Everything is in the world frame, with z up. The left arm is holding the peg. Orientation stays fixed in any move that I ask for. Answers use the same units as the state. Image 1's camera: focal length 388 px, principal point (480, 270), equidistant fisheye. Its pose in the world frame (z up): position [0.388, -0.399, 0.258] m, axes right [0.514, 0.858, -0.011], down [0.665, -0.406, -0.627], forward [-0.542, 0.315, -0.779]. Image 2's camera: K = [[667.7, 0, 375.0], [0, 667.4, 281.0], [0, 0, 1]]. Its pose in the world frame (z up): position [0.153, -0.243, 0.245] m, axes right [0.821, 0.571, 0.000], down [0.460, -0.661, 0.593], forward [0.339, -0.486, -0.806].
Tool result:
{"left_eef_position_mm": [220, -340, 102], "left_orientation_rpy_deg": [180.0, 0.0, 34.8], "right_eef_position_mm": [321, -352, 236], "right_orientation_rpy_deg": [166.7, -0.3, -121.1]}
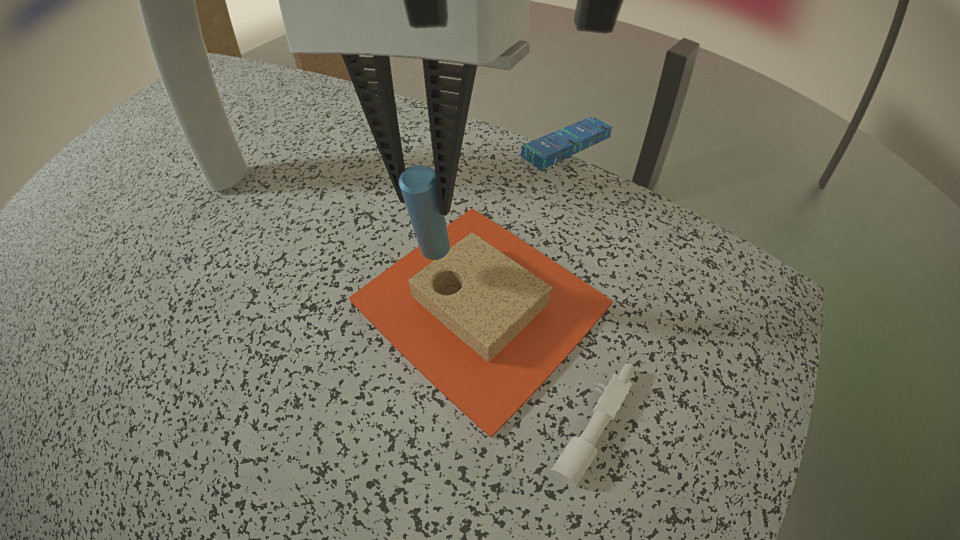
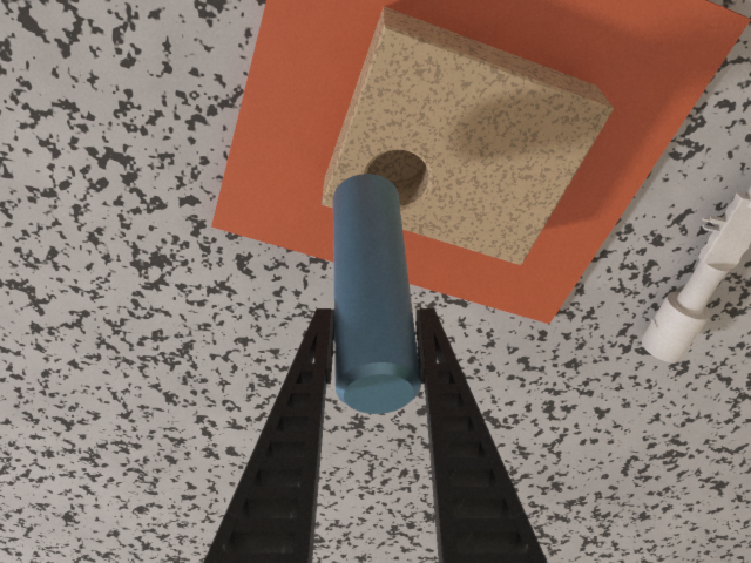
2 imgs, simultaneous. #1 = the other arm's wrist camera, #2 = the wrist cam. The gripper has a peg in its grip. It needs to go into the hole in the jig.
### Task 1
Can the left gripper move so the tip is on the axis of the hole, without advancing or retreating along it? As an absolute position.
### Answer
[233, -339, 102]
